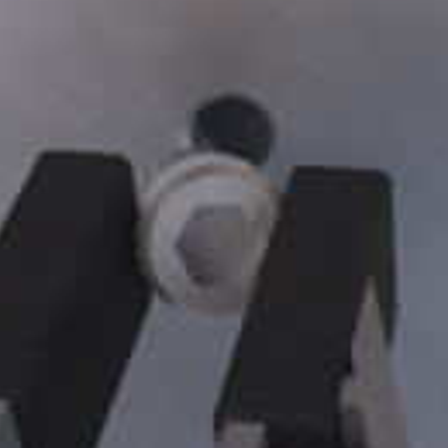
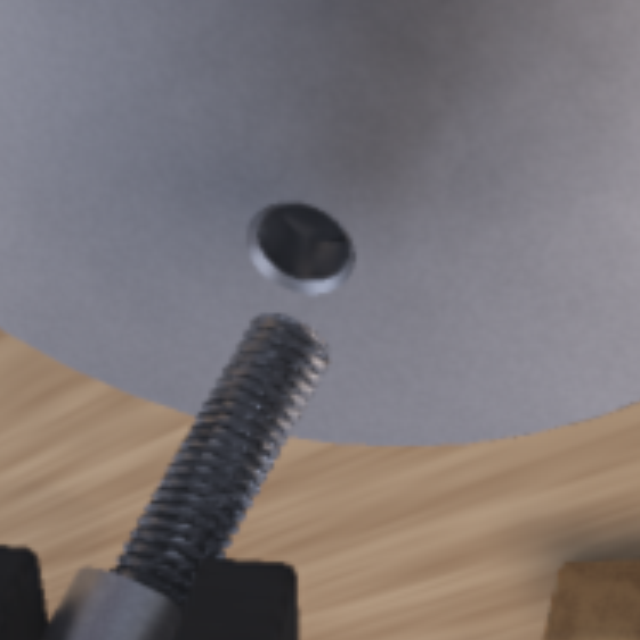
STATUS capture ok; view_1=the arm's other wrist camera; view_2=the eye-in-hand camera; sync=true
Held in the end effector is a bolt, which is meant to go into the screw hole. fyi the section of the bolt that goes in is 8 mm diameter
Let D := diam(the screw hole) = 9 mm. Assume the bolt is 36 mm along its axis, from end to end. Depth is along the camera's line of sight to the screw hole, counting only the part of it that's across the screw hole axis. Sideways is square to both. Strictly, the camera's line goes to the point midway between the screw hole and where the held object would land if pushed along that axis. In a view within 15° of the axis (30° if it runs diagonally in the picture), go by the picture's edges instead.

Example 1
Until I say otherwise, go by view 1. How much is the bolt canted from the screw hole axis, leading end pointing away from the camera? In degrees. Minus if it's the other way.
19
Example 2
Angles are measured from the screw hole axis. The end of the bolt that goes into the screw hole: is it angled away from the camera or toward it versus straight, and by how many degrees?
Away from the camera, 19°
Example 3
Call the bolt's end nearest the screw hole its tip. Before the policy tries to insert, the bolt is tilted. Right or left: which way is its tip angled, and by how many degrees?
Left, 6 degrees
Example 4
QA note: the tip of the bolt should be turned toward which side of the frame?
Right
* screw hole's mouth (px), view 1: [231, 140]
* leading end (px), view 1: [188, 186]
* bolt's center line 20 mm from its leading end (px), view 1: [204, 215]
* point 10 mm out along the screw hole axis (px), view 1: [221, 179]
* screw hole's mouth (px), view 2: [300, 248]
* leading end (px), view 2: [293, 338]
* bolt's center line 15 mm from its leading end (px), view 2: [214, 478]
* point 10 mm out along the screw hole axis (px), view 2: [267, 314]
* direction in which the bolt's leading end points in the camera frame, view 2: [0.38, -0.85, 0.37]
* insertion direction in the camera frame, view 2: [0.20, -0.74, 0.64]
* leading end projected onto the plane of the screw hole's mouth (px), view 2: [332, 255]
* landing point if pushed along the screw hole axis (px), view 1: [202, 138]
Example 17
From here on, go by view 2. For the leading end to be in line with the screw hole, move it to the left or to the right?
left
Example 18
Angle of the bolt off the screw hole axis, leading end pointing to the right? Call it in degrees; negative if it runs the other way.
4
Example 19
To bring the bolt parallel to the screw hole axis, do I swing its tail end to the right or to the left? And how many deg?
right, 4°
